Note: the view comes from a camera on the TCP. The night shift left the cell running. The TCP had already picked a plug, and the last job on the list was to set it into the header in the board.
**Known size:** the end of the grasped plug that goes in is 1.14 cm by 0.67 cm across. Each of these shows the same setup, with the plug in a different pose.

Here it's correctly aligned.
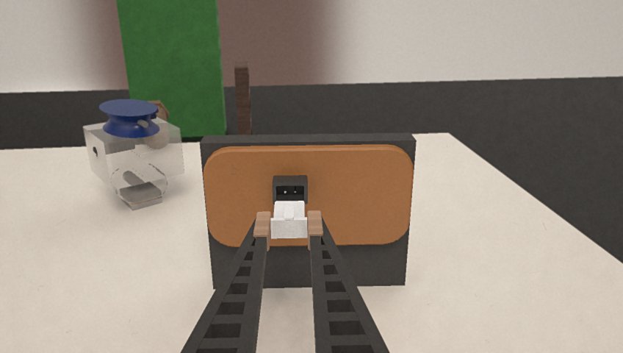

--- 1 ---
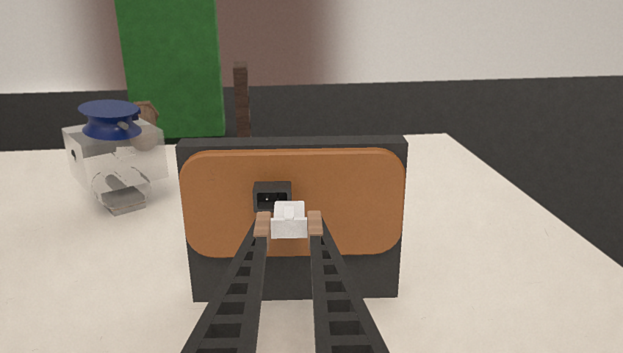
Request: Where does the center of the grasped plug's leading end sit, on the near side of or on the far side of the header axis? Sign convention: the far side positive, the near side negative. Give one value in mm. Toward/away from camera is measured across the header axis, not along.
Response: +2.6
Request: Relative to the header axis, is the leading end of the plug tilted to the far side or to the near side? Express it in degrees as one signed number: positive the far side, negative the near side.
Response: 0
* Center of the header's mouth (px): (272, 200)
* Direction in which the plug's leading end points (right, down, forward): [-0.03, -0.37, 0.93]

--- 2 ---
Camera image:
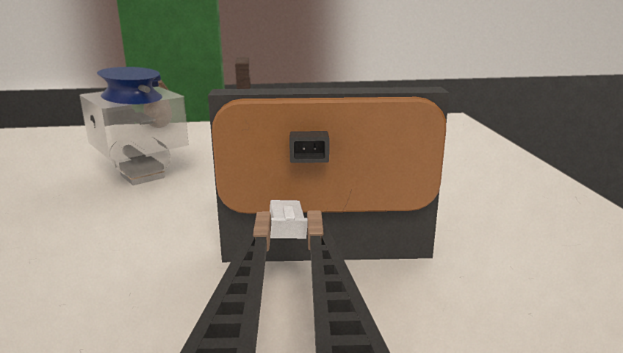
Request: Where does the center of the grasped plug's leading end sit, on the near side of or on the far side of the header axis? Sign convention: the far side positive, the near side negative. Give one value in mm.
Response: +23.2
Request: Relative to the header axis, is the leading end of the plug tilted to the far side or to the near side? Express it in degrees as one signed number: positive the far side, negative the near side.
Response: -2
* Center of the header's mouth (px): (309, 150)
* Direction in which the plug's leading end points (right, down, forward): [-0.15, -0.40, 0.91]

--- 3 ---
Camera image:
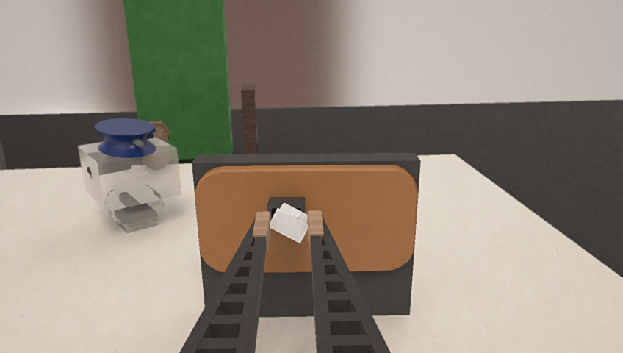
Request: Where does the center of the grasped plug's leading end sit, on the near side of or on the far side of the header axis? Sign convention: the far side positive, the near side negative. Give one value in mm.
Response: -0.7
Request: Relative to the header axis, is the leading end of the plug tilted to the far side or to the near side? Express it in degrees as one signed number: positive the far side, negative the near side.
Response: +12
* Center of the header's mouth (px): (286, 216)
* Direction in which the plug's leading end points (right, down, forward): [0.05, -0.12, 0.99]

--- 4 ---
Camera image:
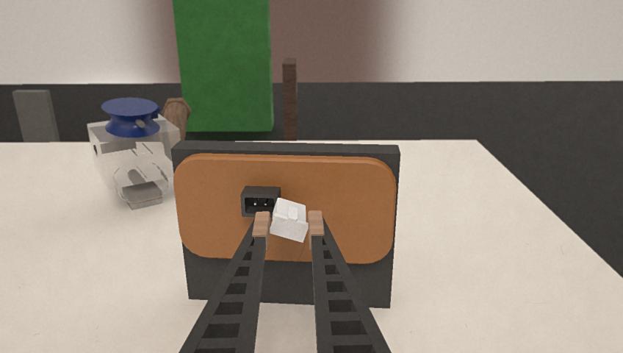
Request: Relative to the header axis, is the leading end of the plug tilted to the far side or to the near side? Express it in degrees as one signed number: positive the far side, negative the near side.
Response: +2
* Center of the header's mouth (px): (259, 205)
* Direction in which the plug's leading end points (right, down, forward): [-0.03, -0.37, 0.93]

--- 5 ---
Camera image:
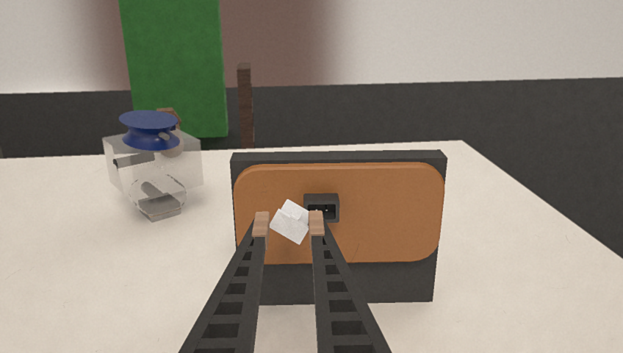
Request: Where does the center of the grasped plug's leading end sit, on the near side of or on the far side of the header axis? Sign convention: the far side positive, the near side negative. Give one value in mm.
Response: -5.4
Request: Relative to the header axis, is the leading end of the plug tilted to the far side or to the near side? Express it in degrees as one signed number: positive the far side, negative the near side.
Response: +8
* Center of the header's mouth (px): (321, 212)
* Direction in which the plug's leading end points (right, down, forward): [0.12, -0.23, 0.96]

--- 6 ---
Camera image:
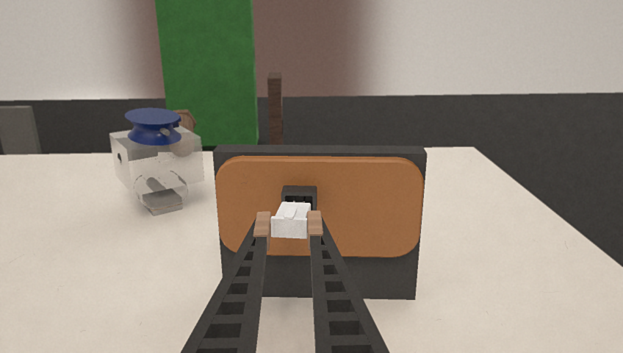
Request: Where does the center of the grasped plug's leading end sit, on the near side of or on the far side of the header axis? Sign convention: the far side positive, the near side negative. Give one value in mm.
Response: -3.8
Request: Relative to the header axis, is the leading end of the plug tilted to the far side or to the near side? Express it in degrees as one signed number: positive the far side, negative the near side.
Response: +1
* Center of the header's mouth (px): (298, 203)
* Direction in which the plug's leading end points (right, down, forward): [0.12, -0.32, 0.94]

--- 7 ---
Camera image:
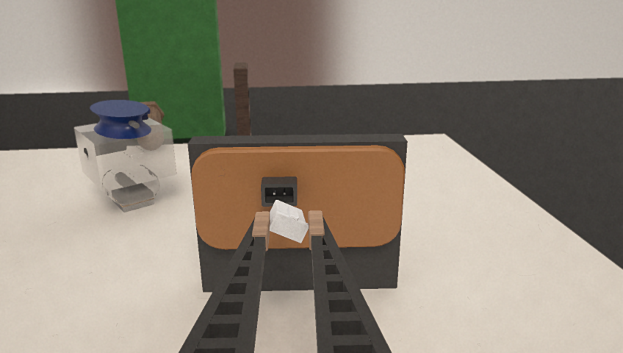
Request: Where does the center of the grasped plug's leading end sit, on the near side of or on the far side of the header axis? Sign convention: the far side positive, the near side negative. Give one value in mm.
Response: +1.7
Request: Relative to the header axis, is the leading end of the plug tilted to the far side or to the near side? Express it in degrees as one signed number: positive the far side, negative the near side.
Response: +7
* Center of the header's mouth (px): (279, 195)
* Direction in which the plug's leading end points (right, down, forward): [-0.12, -0.26, 0.96]
